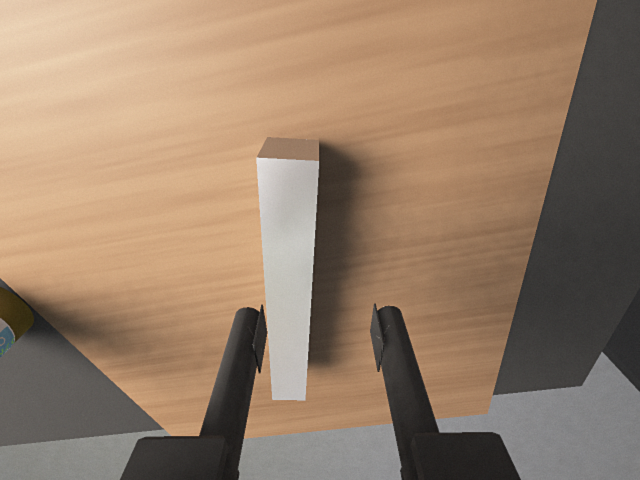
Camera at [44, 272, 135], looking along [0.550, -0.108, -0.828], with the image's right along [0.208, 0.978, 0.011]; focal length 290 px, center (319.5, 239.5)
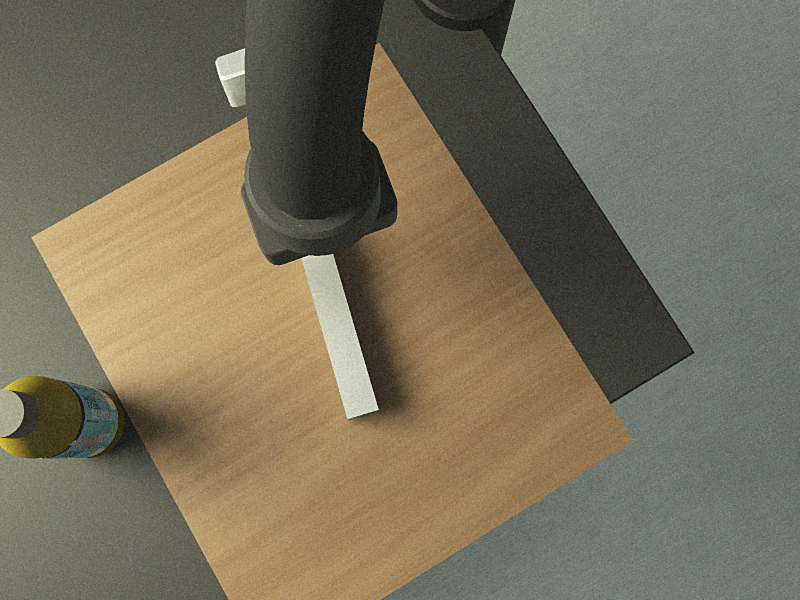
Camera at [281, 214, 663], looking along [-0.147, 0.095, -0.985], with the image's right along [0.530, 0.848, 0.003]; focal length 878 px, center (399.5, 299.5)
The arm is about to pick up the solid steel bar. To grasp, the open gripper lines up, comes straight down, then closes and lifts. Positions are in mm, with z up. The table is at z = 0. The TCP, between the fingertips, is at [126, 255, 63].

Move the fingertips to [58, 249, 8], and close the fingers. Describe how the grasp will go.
The fingers miss it, and close on air.

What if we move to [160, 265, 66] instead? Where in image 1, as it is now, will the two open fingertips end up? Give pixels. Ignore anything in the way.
[313, 376] and [406, 374]

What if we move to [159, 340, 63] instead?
[495, 342] and [593, 341]

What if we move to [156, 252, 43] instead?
[285, 329] and [366, 328]

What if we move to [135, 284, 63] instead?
[348, 324] and [452, 323]

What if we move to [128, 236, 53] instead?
[225, 311] and [321, 310]

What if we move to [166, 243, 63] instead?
[268, 382] and [355, 381]

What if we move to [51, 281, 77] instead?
[262, 77] and [485, 75]

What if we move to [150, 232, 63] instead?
[230, 367] and [323, 366]
